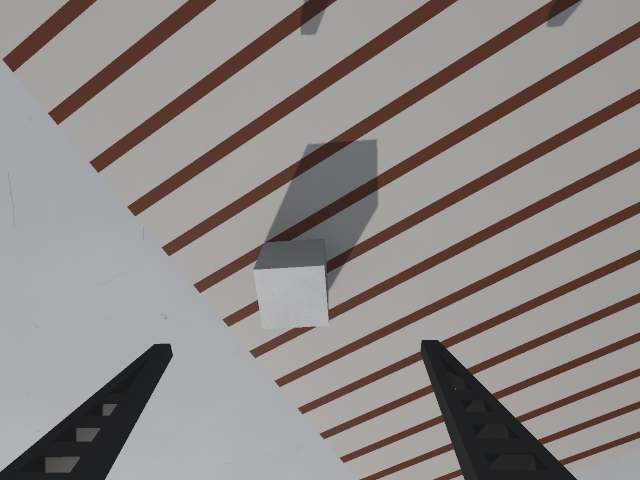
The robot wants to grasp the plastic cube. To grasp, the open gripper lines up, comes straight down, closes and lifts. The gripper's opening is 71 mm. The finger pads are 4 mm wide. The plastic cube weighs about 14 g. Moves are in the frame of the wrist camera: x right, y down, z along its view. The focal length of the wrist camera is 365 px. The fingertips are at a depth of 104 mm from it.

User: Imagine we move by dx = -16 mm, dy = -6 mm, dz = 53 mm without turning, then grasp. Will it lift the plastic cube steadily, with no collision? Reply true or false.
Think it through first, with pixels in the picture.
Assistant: Open fingertips: (184, 299) and (349, 296)
Their height above the table: 3 mm
Way in: clear.
The fingers overlap it by 22 mm from their tips.
They only catch its edge, so the first finger pushes it aside.
Answer: false

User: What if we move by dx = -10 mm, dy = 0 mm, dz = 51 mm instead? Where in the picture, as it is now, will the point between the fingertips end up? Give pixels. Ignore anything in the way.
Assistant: (280, 312)

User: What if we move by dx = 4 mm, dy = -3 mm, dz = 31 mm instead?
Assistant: (311, 314)
